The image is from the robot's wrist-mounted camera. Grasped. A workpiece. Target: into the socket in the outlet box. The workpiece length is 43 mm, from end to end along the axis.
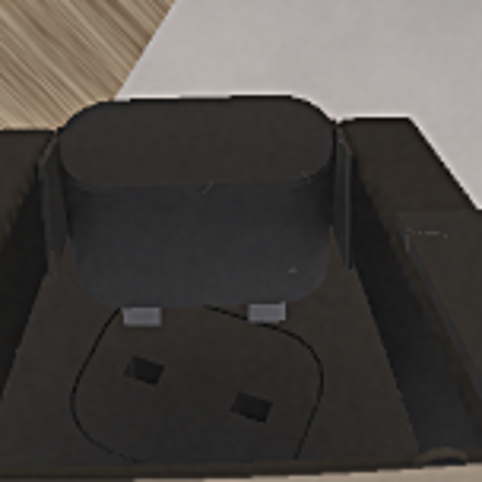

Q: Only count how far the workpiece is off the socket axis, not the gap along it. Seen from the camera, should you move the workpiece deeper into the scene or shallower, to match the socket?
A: Shallower
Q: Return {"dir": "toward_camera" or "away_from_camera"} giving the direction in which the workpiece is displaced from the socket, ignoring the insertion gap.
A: {"dir": "away_from_camera"}
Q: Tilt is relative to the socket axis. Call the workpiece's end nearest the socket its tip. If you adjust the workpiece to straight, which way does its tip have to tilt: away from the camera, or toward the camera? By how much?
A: Away from the camera, 6 degrees
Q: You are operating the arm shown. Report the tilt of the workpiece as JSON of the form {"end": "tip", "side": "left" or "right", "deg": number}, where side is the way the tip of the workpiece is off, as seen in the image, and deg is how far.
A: {"end": "tip", "side": "left", "deg": 2}
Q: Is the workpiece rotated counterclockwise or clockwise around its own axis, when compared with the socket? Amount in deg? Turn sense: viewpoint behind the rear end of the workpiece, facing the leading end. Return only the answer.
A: Counterclockwise, 24 deg
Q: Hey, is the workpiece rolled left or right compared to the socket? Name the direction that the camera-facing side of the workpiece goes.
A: Right
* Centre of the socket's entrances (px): (197, 388)
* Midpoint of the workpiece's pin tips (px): (204, 316)
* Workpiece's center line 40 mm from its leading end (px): (196, 155)
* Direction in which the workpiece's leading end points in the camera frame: [0.01, 0.73, 0.68]
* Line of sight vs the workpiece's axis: 37 deg
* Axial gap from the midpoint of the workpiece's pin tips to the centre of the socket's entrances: 16.9 mm
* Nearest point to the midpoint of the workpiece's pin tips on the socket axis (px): (191, 345)
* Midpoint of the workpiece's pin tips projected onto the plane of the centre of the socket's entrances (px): (208, 361)
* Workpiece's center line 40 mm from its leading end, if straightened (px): (191, 177)
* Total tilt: 7 deg
